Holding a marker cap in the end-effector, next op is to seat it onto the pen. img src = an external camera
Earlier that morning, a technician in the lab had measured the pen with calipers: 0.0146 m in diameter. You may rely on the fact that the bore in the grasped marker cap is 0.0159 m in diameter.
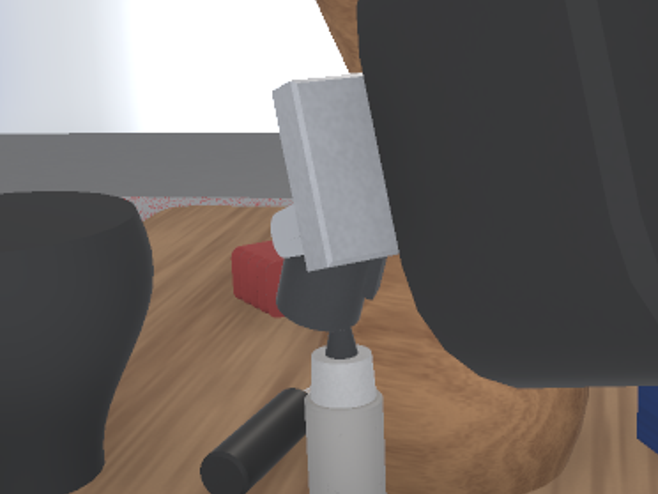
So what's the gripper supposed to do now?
Tilt the marker cap's back end 13° left and 14° farther from the camera, pivoting on its lower end. Move the marker cap 5 mm right and 3 mm closer to the camera. Then guide it straight on.
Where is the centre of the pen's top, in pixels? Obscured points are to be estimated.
[340, 324]
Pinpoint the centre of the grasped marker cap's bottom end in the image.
[318, 308]
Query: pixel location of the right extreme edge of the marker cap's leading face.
[360, 314]
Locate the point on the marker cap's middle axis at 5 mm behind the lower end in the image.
[322, 288]
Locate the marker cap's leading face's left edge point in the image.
[275, 301]
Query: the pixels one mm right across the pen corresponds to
4.6
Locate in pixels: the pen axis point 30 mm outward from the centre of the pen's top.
[334, 189]
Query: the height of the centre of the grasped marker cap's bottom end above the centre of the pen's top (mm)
3
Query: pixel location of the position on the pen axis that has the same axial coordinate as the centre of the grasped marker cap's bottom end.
[339, 311]
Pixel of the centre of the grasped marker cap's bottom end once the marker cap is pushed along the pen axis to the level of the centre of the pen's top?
[318, 322]
